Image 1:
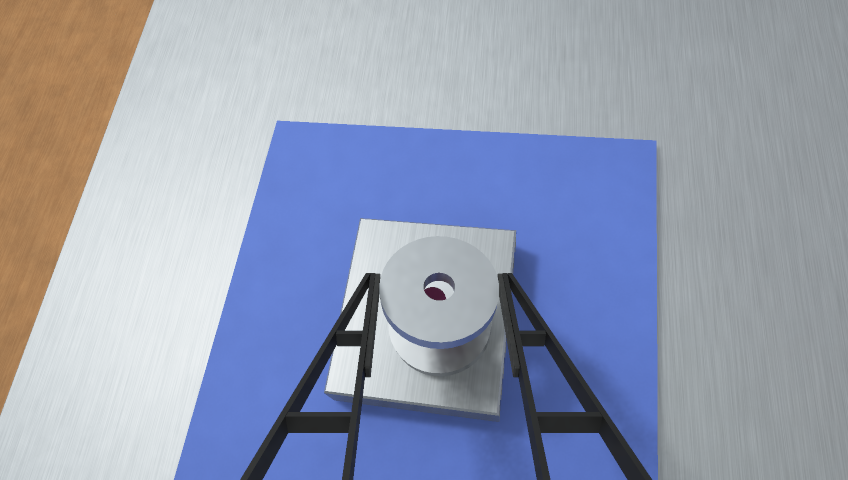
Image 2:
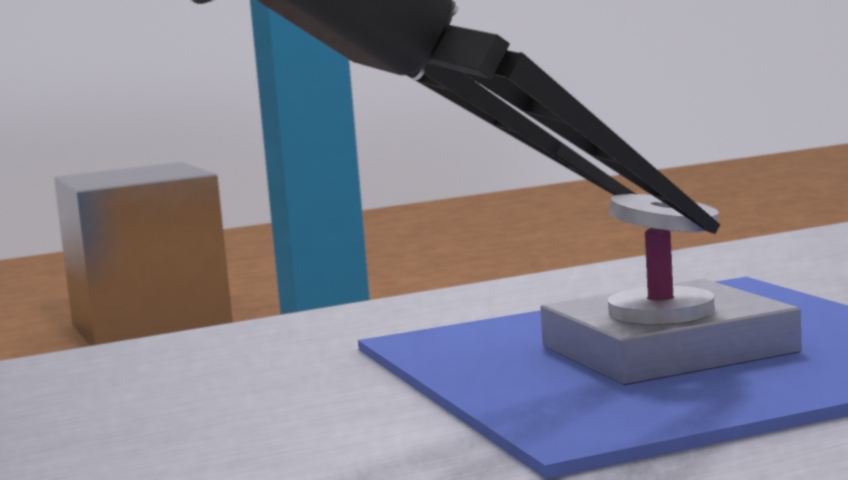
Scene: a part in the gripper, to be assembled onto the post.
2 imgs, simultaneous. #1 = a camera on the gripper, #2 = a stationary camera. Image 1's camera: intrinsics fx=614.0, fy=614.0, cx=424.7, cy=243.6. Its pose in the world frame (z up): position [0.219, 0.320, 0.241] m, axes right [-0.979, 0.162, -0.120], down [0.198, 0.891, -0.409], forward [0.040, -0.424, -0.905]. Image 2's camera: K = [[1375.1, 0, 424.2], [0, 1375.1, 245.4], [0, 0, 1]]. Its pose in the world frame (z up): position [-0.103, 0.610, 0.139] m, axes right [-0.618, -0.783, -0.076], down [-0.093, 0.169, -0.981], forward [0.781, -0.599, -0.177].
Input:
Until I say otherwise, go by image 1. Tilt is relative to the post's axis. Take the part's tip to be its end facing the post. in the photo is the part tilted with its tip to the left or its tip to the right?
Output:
left
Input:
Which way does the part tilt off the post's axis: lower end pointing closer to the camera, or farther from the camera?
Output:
Closer
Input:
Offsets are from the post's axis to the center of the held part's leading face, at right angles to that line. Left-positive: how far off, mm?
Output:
-3 mm
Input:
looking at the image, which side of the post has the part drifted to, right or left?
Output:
right
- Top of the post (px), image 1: (431,299)
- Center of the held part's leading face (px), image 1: (438,294)
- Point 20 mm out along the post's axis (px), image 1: (424,277)
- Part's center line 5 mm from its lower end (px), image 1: (439,287)
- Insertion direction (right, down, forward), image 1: [0.12, 0.41, 0.90]
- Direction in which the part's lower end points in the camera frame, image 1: [0.00, 0.53, 0.85]
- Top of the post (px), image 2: (657,229)
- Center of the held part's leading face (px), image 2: (662,220)
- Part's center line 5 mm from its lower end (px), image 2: (664,206)
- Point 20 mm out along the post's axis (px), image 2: (654,173)
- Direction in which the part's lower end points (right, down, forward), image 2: [-0.10, 0.97, 0.21]
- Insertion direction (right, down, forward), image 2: [0.08, 0.98, 0.18]
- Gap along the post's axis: 4 mm
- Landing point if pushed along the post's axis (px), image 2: (662,229)
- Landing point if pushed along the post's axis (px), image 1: (440,298)
